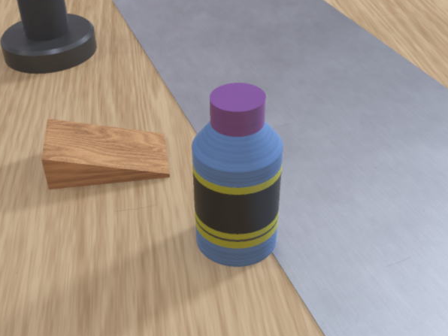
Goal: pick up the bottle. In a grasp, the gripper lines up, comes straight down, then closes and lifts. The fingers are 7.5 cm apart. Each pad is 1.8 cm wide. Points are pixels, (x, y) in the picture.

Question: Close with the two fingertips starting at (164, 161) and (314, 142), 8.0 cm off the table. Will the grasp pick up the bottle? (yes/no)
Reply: no
